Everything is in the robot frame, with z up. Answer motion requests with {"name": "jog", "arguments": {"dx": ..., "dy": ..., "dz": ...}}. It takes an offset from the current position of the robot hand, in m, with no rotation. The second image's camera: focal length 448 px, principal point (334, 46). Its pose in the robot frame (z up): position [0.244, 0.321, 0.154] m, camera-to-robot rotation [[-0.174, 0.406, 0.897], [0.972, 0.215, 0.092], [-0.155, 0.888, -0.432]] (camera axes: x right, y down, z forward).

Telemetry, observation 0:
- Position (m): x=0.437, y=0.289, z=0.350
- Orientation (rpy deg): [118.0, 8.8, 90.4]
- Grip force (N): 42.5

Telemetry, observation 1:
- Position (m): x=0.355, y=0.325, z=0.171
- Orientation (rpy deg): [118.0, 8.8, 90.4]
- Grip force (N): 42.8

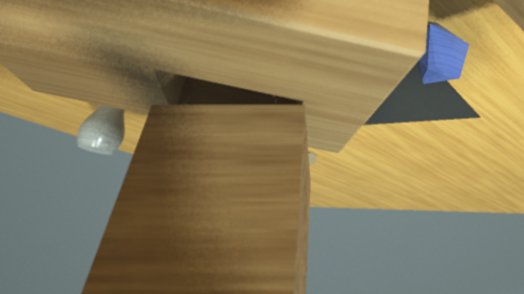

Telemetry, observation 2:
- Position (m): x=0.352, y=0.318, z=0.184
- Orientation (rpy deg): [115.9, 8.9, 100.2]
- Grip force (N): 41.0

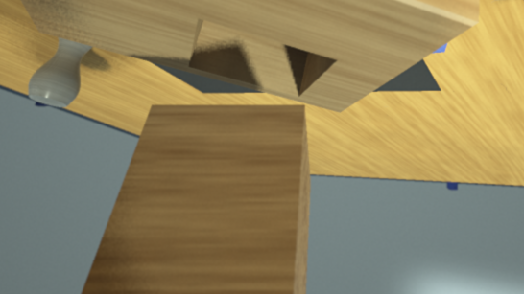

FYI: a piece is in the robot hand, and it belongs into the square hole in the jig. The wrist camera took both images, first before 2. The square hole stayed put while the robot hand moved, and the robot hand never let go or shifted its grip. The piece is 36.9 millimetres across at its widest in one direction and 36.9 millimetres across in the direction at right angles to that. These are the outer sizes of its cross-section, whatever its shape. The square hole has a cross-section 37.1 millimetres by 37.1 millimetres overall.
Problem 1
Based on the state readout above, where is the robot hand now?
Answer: x=0.352, y=0.318, z=0.184
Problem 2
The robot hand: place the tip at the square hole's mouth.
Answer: {"name": "jog", "arguments": {"dx": 0.000, "dy": -0.001, "dz": -0.025}}
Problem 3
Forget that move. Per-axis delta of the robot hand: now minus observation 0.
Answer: x=-0.085, y=0.029, z=-0.166
